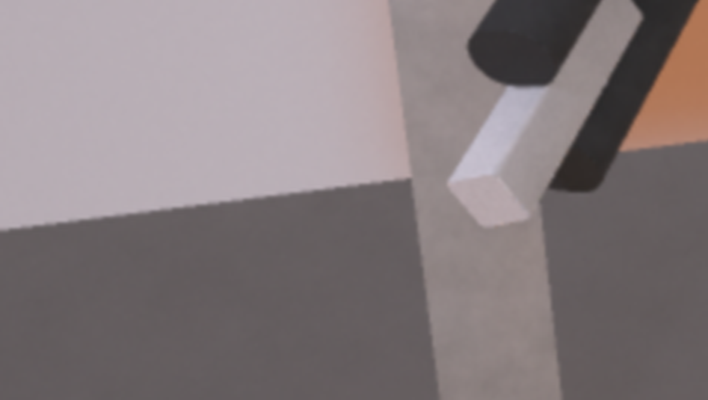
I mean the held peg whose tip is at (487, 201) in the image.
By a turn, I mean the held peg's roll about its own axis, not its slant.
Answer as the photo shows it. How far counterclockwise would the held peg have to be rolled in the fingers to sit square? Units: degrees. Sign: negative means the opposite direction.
-18
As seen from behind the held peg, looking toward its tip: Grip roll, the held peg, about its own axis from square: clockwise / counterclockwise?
clockwise
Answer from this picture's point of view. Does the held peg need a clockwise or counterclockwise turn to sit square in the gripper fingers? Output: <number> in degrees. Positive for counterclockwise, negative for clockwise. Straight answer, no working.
-18
